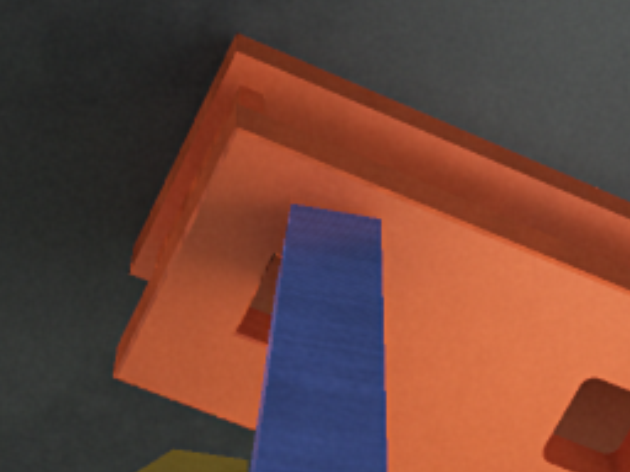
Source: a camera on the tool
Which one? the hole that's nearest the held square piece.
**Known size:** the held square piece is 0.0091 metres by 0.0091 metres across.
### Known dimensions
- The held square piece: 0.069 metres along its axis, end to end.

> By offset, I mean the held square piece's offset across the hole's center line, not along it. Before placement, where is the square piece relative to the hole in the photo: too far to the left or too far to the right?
It's too far to the right.
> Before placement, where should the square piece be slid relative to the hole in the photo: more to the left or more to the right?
It should be slid more to the left.
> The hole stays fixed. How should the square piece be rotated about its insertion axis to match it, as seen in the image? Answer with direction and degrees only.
clockwise 16 degrees
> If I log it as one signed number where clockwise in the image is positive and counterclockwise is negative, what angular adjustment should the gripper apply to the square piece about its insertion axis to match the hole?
16°
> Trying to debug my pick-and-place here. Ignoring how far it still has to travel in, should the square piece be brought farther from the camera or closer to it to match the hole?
Farther
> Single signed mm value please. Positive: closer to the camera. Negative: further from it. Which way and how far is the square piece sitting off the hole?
7
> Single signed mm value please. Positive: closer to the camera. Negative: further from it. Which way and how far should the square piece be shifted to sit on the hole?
-7
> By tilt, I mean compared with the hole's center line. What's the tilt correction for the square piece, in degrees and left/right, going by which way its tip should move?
4° left
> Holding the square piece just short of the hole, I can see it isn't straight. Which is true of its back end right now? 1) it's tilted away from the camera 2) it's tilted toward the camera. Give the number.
2
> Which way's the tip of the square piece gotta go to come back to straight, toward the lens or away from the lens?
Toward
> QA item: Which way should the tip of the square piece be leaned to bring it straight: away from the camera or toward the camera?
The tip should be leaned 4° toward the camera.
